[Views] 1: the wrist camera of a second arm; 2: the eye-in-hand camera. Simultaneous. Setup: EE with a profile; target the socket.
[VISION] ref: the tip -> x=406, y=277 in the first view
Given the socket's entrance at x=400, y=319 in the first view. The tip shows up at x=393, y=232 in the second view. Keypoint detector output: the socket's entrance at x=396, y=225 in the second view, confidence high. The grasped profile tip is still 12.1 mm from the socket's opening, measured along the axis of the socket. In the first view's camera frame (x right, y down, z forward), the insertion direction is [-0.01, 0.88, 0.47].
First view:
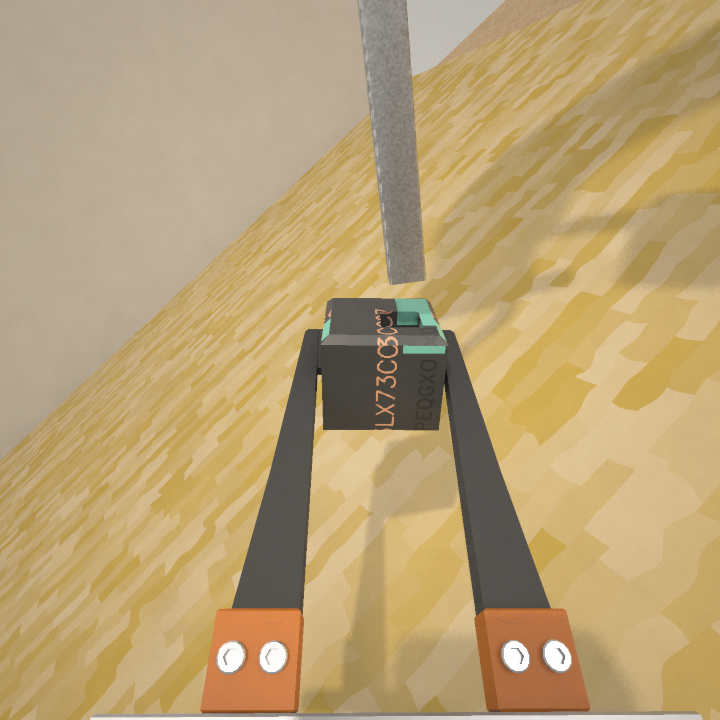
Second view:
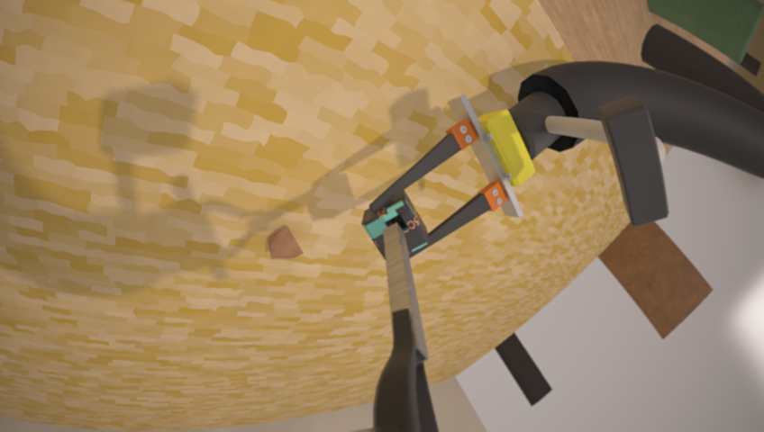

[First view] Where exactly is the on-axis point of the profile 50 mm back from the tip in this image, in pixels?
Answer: x=387, y=69

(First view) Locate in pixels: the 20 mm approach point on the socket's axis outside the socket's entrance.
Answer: x=404, y=250

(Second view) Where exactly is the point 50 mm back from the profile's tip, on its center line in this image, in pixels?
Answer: x=401, y=283

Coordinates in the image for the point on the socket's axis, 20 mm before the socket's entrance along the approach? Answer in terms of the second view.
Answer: x=396, y=237

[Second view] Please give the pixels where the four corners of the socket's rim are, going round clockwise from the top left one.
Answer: x=383, y=222, x=399, y=213, x=408, y=228, x=393, y=237

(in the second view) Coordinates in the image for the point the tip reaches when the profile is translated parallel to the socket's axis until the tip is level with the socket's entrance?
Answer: x=393, y=225

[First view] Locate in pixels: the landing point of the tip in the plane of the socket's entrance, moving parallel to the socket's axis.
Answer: x=403, y=317

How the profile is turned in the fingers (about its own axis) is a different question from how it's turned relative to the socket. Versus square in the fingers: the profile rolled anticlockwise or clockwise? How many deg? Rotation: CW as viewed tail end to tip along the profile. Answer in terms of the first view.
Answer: anticlockwise, 14 degrees

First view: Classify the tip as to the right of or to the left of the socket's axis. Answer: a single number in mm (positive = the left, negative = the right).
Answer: -1

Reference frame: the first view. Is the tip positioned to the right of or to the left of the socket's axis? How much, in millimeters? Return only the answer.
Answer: right, 1 mm

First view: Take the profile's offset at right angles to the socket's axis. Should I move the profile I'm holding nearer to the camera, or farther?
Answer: I should move it nearer.

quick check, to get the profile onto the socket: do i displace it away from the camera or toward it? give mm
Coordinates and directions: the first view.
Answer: toward the camera, 1 mm
